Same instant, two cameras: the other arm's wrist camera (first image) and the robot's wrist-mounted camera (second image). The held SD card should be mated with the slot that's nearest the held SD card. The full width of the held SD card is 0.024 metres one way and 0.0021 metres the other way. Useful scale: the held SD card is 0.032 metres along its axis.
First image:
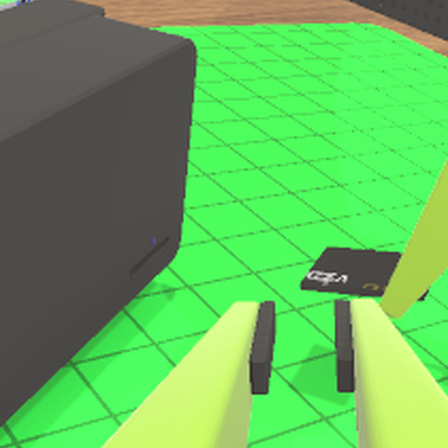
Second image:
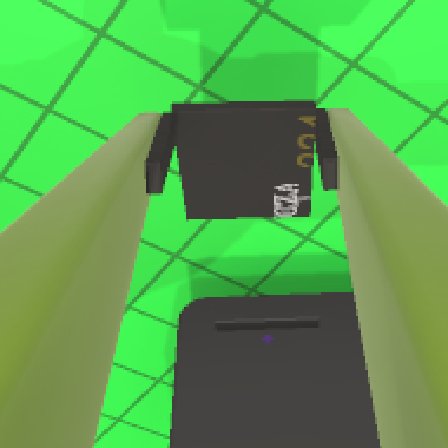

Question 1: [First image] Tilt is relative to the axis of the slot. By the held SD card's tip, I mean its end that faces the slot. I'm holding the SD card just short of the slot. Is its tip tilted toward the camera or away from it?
Away from the camera.

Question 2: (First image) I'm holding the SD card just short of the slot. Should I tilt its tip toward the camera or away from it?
Toward the camera.

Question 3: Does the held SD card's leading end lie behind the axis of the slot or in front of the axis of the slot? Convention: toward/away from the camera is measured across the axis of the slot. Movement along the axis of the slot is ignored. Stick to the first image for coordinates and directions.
In front

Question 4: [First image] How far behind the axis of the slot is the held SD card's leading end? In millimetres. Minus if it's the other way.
-2

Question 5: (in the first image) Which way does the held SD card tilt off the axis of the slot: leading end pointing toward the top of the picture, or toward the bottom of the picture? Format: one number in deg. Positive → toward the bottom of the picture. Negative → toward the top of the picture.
+10

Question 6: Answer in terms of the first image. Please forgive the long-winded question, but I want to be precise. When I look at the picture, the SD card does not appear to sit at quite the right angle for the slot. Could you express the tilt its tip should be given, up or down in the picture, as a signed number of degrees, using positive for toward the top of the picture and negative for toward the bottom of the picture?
+10°

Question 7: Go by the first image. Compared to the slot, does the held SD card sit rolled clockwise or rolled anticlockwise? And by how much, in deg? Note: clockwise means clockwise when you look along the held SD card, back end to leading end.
1° clockwise

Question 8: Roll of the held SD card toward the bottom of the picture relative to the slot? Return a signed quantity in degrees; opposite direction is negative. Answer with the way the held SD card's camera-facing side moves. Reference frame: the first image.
-1

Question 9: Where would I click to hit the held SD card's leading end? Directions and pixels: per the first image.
(313, 267)

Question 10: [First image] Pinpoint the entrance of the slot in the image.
(151, 255)

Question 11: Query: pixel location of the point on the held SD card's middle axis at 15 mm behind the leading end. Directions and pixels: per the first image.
(368, 272)

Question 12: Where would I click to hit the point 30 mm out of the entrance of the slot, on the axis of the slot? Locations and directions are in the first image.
(254, 285)

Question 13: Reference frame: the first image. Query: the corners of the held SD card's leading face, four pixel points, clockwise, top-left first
(326, 245), (326, 252), (299, 290), (299, 282)

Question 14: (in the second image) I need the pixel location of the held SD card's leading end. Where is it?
(248, 214)

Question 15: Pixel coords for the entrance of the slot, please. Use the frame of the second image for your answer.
(267, 324)

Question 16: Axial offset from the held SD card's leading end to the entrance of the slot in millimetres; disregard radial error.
45 mm

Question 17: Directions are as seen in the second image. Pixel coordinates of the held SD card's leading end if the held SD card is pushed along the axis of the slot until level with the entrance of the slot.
(254, 355)

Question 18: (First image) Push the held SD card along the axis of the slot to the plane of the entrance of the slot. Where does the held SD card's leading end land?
(158, 222)

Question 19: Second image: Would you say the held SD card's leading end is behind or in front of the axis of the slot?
In front

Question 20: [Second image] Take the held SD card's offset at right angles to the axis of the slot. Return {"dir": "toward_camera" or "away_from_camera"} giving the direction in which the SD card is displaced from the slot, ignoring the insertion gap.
{"dir": "toward_camera"}
